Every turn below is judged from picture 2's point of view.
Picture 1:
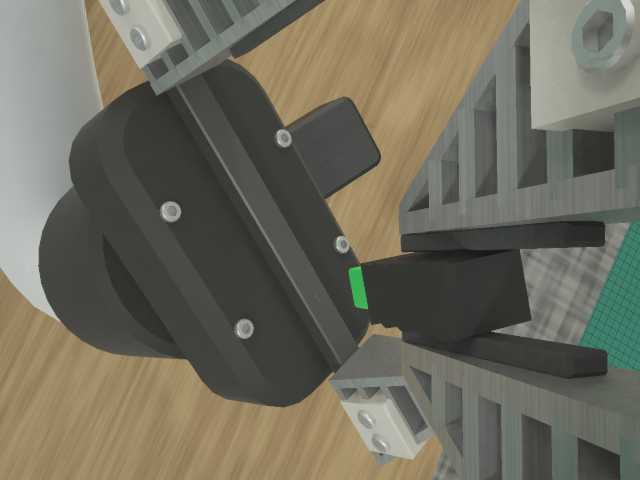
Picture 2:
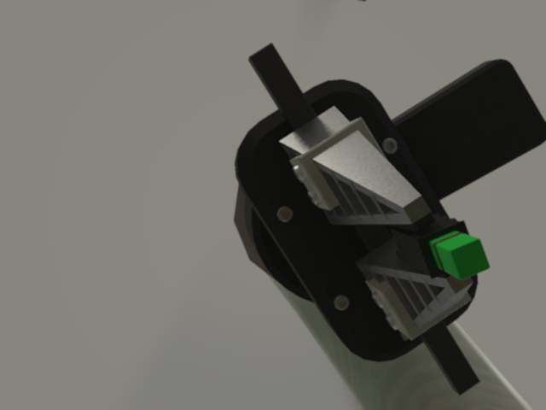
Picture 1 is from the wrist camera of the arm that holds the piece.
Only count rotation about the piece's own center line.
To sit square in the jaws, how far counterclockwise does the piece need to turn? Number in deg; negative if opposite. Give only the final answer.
10
